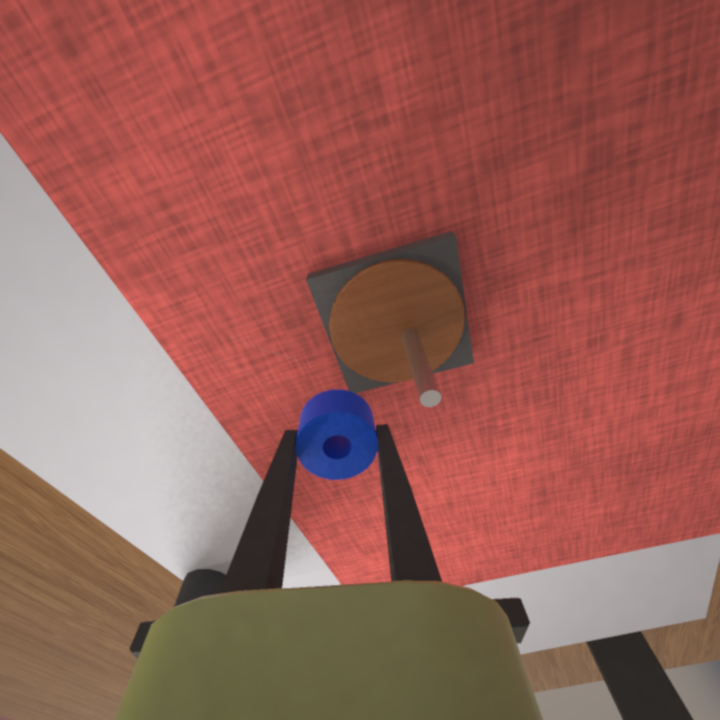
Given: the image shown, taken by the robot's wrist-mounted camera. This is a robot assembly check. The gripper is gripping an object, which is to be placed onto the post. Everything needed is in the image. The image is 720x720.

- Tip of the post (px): x=430, y=398
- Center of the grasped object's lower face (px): x=336, y=421
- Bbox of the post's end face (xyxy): [420, 390, 441, 406]
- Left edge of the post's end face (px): x=420, y=400
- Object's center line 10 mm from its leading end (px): x=337, y=435
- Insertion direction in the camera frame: [-0.03, -0.53, 0.85]
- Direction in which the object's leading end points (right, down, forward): [-0.06, -0.39, 0.92]
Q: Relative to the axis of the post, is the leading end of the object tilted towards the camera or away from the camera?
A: Away
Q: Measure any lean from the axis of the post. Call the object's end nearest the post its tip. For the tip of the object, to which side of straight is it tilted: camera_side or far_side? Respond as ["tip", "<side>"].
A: ["tip", "far_side"]
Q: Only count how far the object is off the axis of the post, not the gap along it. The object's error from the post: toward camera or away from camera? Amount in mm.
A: Toward camera, 9 mm.
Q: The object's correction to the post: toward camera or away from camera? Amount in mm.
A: Away from camera, 9 mm.
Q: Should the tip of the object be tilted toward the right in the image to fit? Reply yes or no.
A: yes
